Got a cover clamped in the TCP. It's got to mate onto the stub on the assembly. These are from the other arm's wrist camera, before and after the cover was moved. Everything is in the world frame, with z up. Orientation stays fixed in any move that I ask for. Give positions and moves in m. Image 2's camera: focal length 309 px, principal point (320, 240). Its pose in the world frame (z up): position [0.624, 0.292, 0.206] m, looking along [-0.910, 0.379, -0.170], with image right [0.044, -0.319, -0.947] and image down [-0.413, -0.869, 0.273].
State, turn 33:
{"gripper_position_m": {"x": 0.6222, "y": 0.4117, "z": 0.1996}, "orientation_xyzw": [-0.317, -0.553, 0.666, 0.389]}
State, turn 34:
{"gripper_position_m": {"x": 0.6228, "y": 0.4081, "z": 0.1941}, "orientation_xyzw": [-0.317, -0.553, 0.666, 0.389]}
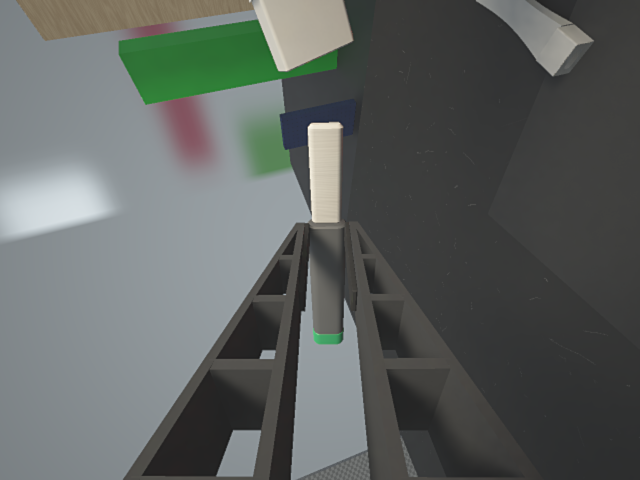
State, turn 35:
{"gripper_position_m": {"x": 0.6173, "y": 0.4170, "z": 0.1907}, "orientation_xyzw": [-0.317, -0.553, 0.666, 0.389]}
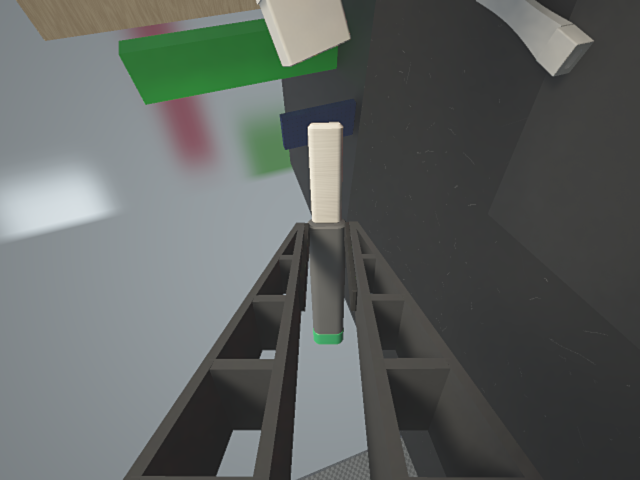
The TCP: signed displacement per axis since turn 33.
{"x": -0.0049, "y": 0.0053, "z": -0.0089}
